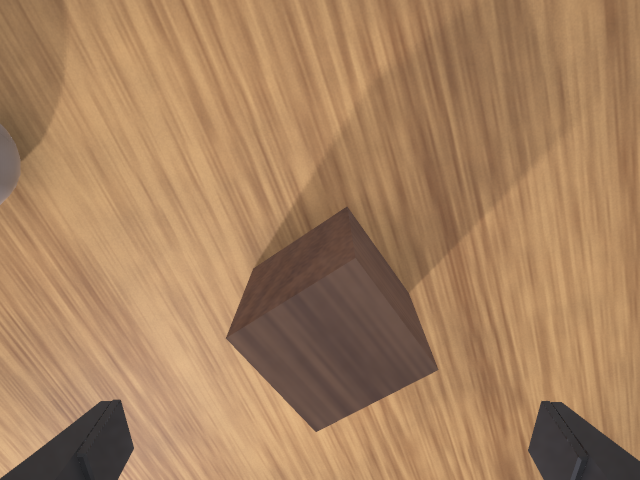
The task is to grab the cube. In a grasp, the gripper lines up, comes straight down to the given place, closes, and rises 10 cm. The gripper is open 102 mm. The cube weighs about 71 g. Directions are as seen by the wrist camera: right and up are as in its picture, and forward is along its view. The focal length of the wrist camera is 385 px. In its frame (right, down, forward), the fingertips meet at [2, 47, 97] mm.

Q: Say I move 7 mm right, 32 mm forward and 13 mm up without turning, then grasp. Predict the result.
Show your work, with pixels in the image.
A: Open fingertips: [197, 338] and [500, 338]
Their height above the table: 42 mm
Way in: clear.
The fingers overlap it by 7 mm from their tips.
Width at the pads: 67 mm
Once gripped, the pads press on it about 10° from head-on.
Weight: about 71 g
Center of mass: [332, 311], 2 mm horizontally from the middle of where it's gripped
The pads can hold that.
Answer: It's held firmly, and lifts cleanly.
